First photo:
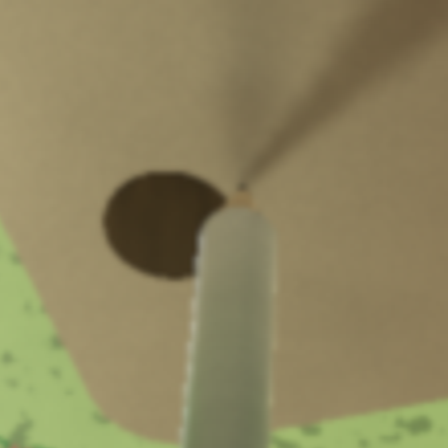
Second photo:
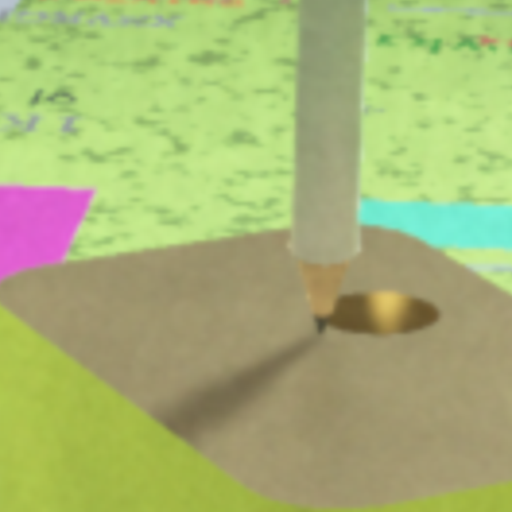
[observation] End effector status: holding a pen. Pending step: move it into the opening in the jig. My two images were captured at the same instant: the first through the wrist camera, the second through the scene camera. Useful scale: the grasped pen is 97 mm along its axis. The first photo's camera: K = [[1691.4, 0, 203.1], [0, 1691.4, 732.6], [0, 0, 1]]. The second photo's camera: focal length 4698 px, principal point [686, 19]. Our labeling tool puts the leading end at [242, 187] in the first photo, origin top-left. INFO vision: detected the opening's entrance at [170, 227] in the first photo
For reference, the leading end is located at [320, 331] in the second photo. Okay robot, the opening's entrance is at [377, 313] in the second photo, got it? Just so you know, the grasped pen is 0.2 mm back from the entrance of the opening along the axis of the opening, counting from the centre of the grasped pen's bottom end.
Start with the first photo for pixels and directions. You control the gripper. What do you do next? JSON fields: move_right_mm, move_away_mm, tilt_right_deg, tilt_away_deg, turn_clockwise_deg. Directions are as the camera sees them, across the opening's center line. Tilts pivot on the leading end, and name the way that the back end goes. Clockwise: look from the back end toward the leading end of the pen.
{"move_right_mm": -7.1, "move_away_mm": 6.1, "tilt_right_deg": 0, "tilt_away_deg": 9, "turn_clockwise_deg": 0}
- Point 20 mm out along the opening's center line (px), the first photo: [156, 361]
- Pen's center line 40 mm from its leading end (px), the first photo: [226, 425]
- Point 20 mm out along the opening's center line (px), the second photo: [380, 146]
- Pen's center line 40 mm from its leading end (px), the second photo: [332, 9]
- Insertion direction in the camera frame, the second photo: [-0.04, 0.96, 0.27]
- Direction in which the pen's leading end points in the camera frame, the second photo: [-0.06, 0.91, 0.42]
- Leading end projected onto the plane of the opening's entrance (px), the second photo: [320, 333]
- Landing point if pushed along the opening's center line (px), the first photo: [242, 186]
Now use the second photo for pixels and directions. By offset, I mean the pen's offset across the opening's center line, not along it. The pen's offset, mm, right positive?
-6.4 mm
